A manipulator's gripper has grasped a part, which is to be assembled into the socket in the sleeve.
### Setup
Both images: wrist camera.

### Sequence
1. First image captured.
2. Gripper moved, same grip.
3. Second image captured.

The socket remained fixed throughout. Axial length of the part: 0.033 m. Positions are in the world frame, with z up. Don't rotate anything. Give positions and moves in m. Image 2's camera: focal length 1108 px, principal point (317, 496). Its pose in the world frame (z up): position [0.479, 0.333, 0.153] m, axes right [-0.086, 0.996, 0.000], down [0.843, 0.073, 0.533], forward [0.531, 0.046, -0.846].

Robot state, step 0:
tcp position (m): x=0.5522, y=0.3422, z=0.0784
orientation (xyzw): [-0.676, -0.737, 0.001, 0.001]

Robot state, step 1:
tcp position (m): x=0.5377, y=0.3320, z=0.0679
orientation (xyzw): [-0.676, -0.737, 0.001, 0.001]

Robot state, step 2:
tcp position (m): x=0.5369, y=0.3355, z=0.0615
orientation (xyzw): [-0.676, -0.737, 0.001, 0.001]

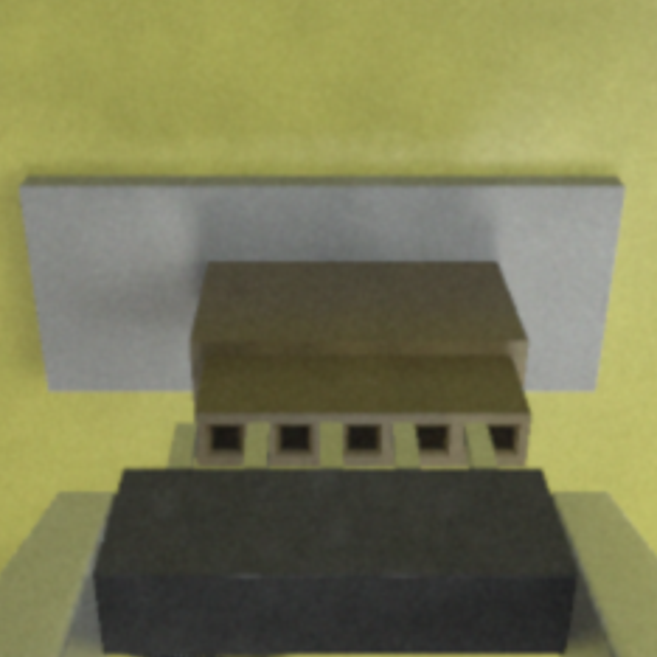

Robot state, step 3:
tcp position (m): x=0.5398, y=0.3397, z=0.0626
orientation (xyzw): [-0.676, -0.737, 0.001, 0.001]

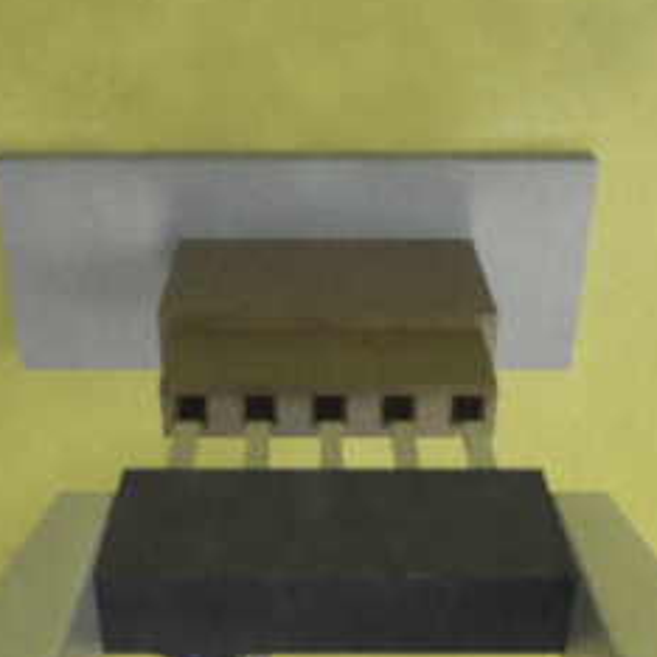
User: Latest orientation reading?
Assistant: [-0.676, -0.737, 0.001, 0.001]
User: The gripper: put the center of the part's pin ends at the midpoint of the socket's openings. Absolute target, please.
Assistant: x=0.5400, y=0.3395, z=0.0574
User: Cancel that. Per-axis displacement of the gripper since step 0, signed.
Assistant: x=-0.0124, y=-0.0025, z=-0.0158
